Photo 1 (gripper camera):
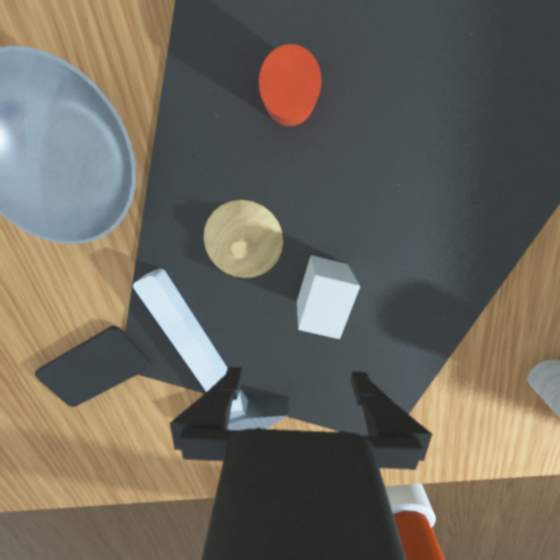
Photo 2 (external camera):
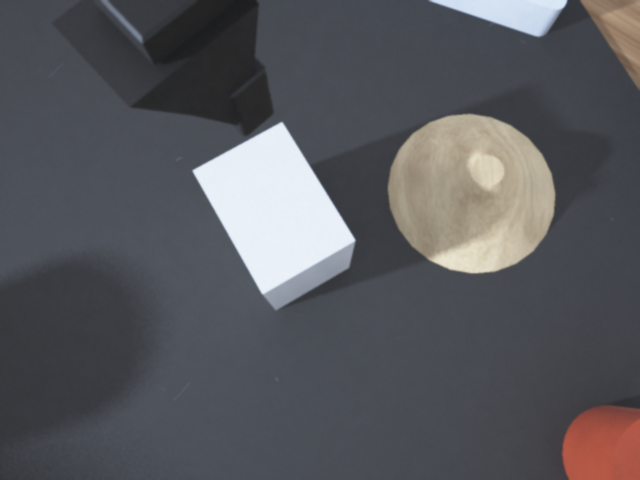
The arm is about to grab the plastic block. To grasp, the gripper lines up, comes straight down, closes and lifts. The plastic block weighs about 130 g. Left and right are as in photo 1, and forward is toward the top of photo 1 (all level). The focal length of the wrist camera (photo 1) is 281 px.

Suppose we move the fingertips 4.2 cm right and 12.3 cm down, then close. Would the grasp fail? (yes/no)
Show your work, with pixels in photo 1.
Open fingertips: (304, 287) and (368, 289)
Their height above the table: 3.9 cm
Way in: clear.
The fingers overlap it by 2.1 cm from their tips.
Width at the pads: 4.4 cm
Once gripped, the pads press on it about 15° from head-on.
Weight: about 130 g
Center of mass: (324, 294), 1.1 cm horizontally from the middle of where it's gripped
The pads can hold that.
Answer: no

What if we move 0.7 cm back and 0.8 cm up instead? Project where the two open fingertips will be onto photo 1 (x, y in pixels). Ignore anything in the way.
(241, 391) and (352, 396)

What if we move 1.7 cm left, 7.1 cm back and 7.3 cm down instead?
(240, 378) and (308, 381)

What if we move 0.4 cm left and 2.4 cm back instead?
(237, 403) and (340, 407)

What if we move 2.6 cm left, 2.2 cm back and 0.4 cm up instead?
(200, 405) and (304, 409)
